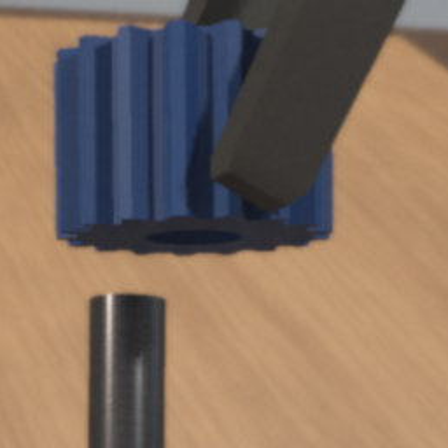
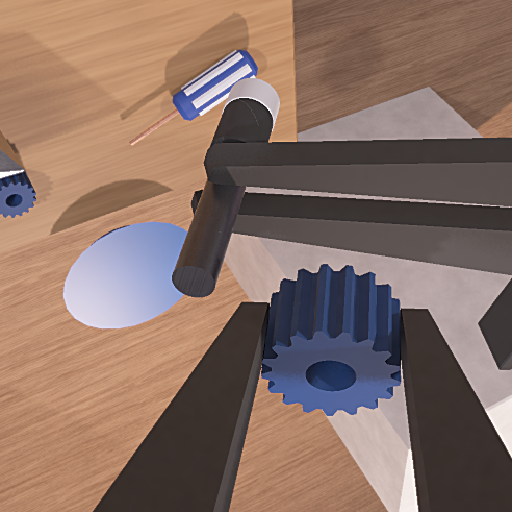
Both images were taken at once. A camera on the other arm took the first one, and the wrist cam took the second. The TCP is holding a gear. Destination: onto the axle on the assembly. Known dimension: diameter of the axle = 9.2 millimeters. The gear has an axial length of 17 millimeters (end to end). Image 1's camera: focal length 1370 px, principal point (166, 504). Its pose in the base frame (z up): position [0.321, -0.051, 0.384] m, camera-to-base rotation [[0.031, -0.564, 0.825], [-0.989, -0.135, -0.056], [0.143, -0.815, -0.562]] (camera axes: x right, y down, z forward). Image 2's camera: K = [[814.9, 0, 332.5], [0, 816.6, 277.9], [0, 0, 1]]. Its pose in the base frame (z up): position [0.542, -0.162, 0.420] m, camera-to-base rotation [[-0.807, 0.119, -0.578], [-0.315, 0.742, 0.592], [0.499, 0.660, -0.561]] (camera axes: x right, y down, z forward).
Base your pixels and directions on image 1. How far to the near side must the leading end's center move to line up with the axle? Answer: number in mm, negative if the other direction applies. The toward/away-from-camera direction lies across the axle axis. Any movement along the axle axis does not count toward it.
-28.9
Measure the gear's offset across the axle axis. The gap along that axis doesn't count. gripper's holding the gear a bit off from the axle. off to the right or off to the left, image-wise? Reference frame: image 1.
to the right
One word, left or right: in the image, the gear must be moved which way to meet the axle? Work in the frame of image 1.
left
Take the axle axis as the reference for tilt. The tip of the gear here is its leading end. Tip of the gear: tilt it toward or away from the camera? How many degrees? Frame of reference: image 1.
Toward, 4°
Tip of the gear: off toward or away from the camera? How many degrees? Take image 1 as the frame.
Away, 4°
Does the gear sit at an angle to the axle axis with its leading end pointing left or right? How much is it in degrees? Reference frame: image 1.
1 degree right
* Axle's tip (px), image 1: (127, 300)
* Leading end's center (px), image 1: (194, 237)
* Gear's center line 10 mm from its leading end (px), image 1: (193, 133)
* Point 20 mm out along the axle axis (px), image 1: (128, 132)
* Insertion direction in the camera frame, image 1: [-0.01, 1.00, -0.03]
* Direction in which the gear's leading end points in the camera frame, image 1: [0.01, 1.00, 0.05]
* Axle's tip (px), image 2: (193, 282)
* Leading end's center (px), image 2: (335, 309)
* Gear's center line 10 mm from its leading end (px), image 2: (332, 347)
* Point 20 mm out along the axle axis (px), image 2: (168, 356)
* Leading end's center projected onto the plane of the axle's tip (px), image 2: (335, 305)
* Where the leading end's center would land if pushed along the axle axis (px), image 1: (194, 248)
